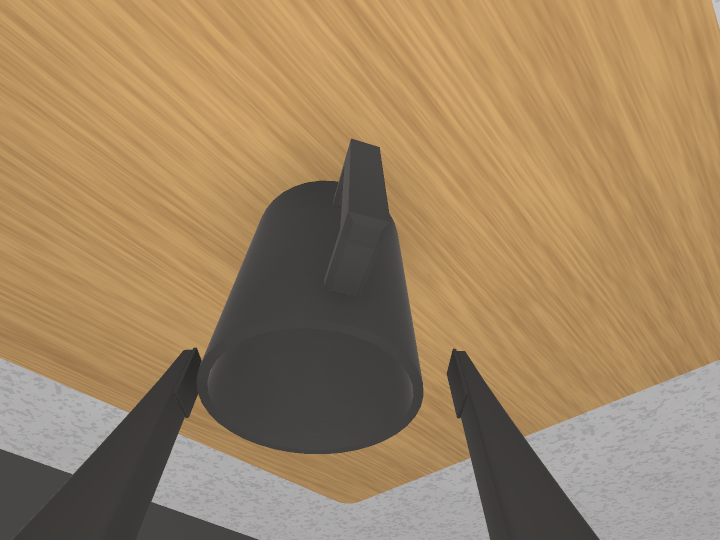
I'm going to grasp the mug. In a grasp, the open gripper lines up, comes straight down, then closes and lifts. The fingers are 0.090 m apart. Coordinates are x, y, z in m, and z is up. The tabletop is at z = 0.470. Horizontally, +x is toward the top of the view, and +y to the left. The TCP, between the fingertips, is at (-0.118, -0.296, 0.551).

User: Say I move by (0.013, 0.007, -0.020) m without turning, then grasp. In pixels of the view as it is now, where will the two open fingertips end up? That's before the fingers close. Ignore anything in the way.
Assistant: (192, 295) and (425, 296)

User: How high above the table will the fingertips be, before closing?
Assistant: 0.060 m

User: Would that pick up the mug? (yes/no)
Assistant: yes
